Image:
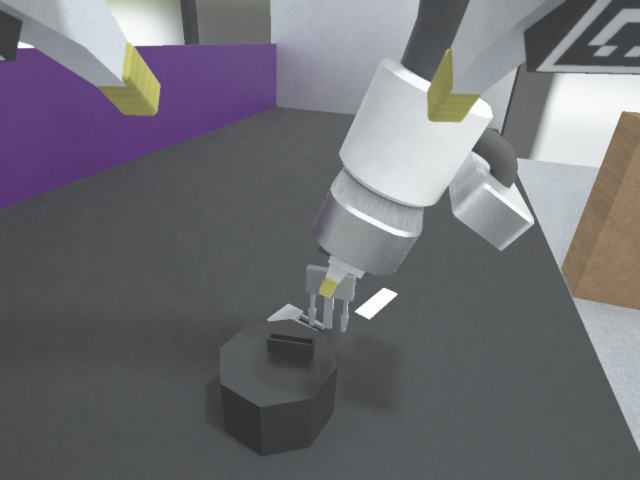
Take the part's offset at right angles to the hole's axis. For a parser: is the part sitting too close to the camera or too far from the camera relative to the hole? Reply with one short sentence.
It is too far from the camera.
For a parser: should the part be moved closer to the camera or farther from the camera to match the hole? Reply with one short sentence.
It should be moved closer to the camera.
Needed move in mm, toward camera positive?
8 mm
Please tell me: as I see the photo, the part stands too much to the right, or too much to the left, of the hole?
Too much to the right
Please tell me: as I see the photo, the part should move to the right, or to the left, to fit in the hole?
To the left
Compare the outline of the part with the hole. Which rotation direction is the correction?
Counterclockwise
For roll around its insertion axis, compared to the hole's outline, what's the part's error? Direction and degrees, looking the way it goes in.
Clockwise 6°
